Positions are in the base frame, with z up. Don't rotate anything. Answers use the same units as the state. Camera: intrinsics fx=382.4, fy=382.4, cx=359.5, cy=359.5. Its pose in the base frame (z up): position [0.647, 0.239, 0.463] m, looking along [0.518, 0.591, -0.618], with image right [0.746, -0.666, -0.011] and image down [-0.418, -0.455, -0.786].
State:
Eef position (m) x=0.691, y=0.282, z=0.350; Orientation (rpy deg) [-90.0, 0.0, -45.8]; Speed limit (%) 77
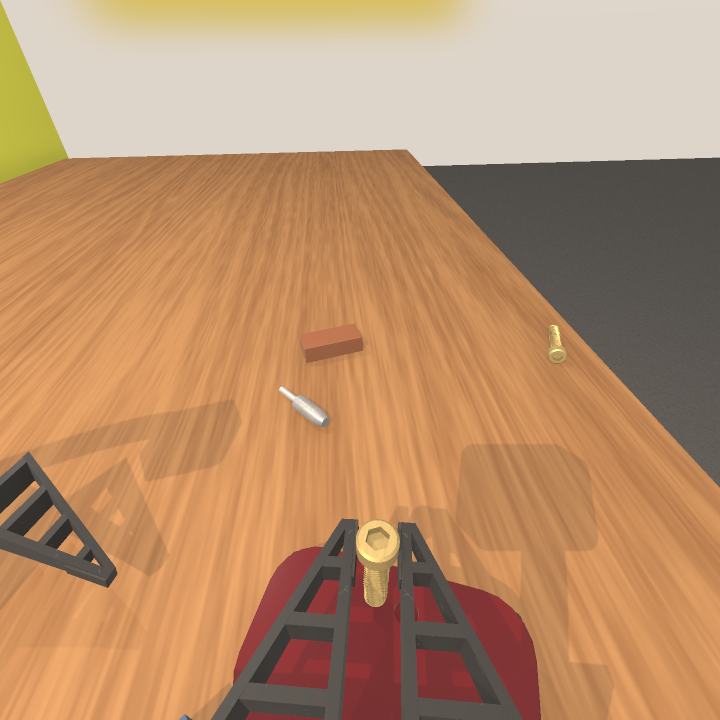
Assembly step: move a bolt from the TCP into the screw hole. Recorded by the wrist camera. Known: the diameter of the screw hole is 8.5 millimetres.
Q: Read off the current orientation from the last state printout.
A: [-90.0, 0.0, -45.8]
